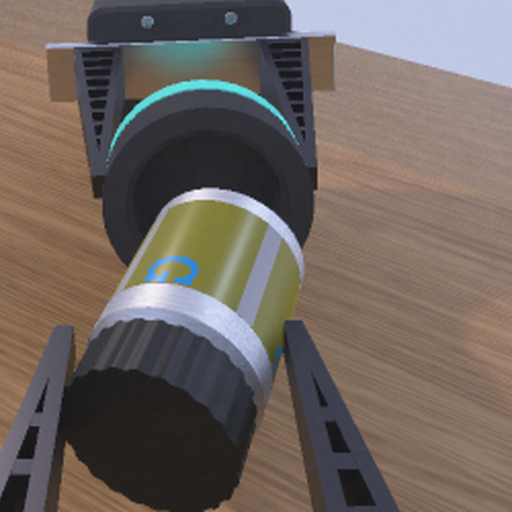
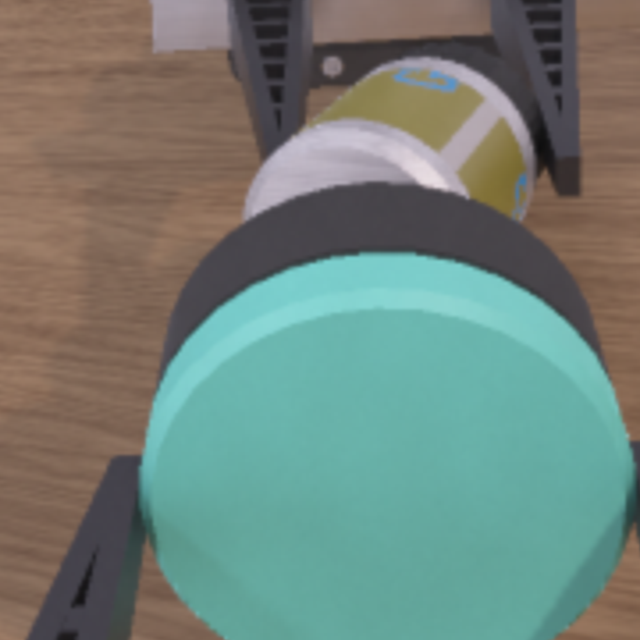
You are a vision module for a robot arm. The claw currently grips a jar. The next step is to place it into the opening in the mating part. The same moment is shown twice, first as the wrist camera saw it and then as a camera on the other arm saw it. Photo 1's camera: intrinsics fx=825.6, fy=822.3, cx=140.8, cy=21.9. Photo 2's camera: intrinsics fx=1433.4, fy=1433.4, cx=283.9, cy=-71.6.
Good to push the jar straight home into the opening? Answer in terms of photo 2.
Not yet. Swing the jar's tail end 20.0° left and 9.0° to the near side, pivoting on its leading end. Move the jar 3.5 mm right and 2.0 mm to the far side. Then slide it straight in.
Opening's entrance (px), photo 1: (207, 207)
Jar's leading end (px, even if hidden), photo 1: (228, 249)
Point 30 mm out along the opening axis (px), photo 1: (215, 268)
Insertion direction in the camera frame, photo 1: [0.02, -0.24, 0.97]
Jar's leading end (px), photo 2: (350, 252)
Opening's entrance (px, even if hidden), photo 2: (380, 374)
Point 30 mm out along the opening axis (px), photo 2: (374, 246)
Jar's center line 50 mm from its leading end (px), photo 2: (446, 141)
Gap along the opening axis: 25.4 mm
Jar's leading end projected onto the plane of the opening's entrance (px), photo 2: (352, 362)
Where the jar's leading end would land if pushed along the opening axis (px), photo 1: (220, 199)
